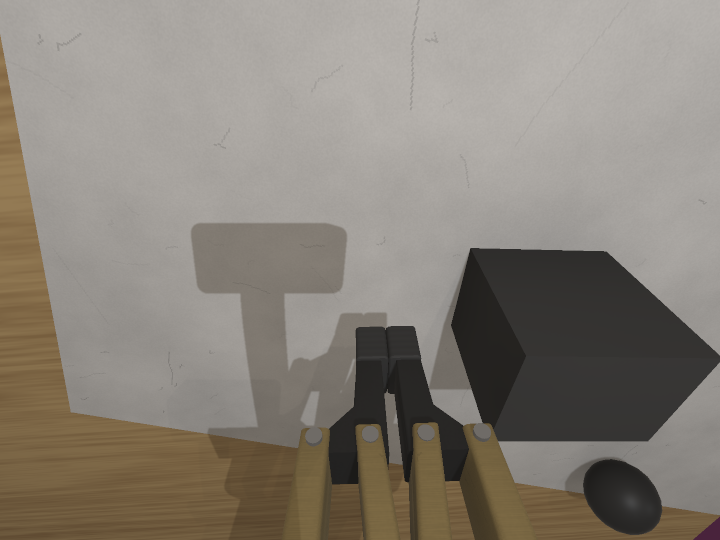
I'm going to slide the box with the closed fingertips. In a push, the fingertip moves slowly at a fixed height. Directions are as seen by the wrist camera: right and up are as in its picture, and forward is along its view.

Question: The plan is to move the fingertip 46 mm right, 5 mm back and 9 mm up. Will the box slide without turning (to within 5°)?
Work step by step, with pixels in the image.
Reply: The push goes from (384, 345) to (509, 323).
In the image, it goes mostly right.
The center of mass is at (552, 337). Projected to the push's height, it's at (561, 352).
The push's line passes above the center of mass.
Pushing right, above the center of mass, turns it clockwise.
Answer: No
